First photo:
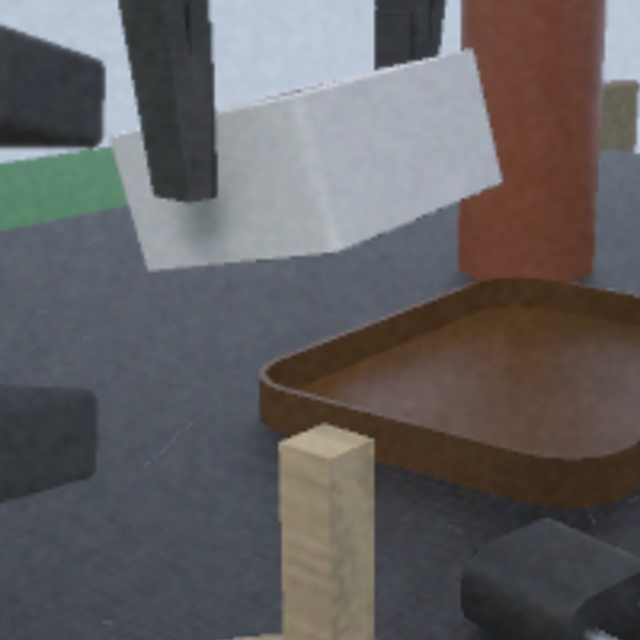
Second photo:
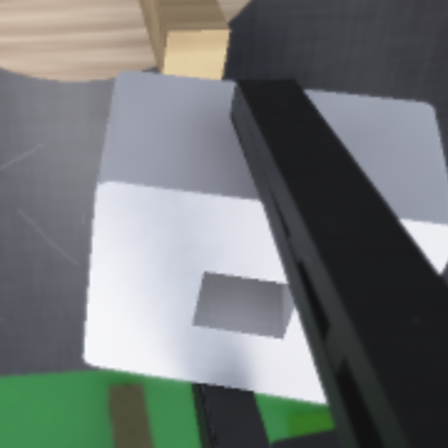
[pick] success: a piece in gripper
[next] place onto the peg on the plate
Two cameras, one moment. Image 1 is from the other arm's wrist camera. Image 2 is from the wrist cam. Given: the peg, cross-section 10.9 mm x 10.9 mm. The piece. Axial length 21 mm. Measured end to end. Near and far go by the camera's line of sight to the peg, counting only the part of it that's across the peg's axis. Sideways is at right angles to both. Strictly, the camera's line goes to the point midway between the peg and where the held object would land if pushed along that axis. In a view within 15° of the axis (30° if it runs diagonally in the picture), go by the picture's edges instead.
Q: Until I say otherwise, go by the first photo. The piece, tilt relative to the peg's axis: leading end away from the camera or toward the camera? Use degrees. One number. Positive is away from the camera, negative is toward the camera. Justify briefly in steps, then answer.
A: If it were straight, the piece would be seen about 78° from end-on
It's seen about 82° from end-on
Its tail end leans 82 - 78 = 4° away from the camera, so its leading end points toward the camera
Answer: -4
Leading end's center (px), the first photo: (327, 226)
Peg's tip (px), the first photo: (326, 441)
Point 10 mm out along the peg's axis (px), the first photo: (325, 383)
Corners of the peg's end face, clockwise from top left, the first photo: (278, 442), (324, 423), (373, 439), (329, 459)
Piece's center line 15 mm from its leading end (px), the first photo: (303, 131)
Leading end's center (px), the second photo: (246, 189)
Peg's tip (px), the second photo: (195, 56)
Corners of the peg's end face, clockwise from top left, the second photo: (168, 31), (230, 29), (221, 80), (161, 82)
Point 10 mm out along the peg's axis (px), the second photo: (206, 88)
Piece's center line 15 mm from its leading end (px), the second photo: (245, 269)
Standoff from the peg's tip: 35.8 mm
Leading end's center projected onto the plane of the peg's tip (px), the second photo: (198, 56)
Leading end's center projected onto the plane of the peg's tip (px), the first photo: (329, 441)
